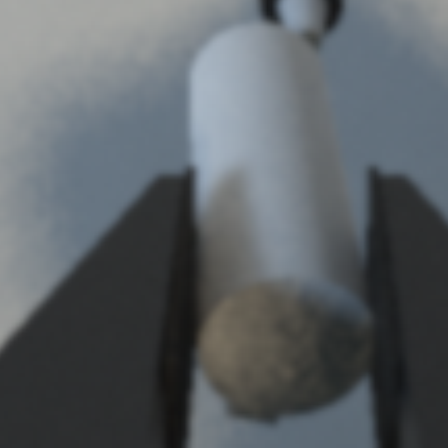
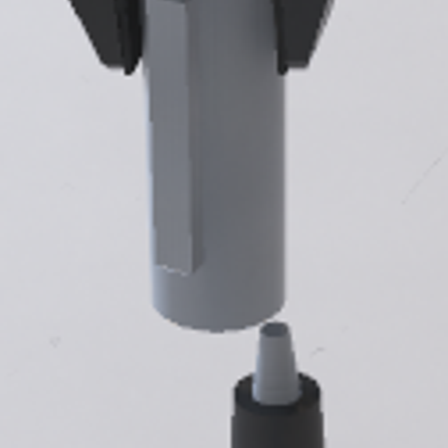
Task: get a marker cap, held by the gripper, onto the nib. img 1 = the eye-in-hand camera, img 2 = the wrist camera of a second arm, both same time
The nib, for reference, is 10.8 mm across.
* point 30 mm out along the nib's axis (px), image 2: (268, 68)

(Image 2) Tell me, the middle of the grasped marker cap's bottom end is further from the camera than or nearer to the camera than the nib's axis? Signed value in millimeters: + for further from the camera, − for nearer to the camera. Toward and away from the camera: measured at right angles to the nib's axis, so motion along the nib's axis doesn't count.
-0.7

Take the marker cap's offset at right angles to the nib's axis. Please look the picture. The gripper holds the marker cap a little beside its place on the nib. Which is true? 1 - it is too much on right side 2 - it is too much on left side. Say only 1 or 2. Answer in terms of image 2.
2

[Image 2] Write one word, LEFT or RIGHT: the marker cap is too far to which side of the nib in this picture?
LEFT
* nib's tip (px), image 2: (275, 329)
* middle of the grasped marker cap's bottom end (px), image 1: (257, 79)
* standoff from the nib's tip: 4.2 mm
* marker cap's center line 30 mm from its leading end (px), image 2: (213, 33)
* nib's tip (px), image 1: (307, 42)
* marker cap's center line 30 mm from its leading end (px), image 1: (279, 273)
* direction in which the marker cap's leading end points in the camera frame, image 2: [-0.02, 0.81, 0.59]
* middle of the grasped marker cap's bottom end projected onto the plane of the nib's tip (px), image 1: (255, 58)
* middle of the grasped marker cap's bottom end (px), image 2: (218, 299)
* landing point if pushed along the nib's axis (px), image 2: (219, 334)
